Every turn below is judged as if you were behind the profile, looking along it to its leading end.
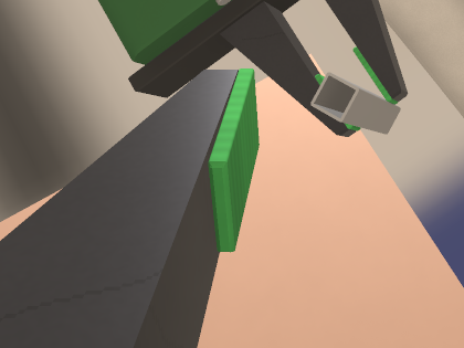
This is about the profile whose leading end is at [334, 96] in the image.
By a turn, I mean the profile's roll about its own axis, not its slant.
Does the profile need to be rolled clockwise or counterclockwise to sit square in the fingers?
counterclockwise
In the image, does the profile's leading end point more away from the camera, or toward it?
toward
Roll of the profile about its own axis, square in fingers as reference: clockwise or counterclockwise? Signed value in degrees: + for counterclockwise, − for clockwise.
-27
